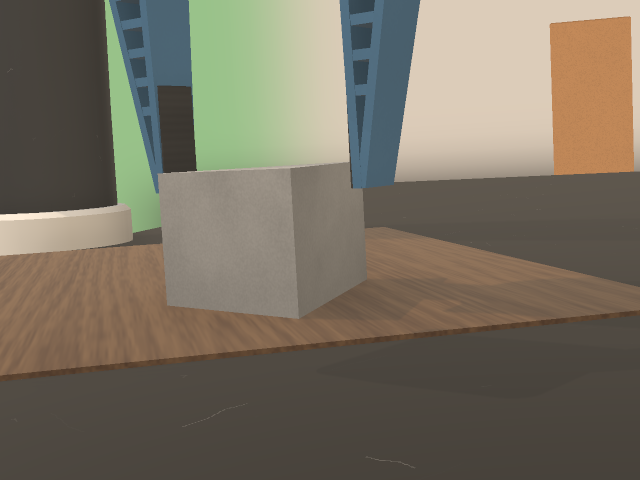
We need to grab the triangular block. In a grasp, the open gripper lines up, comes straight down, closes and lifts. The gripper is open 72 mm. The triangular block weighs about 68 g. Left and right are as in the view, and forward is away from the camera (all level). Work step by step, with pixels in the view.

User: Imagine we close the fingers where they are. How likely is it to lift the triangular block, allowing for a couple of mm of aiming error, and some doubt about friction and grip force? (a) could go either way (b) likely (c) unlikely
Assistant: Open fingertips: [182, 191] and [365, 186]
Their height above the table: 34 mm
Way in: clear.
The fingers overlap it by 7 mm from their tips.
Width at the pads: 43 mm
Once gripped, the pads press on it about 20° from head-on.
Weight: about 68 g
Center of mass: [276, 233], 2 mm horizontally from the middle of where it's gripped
The pads can hold that.
Answer: b
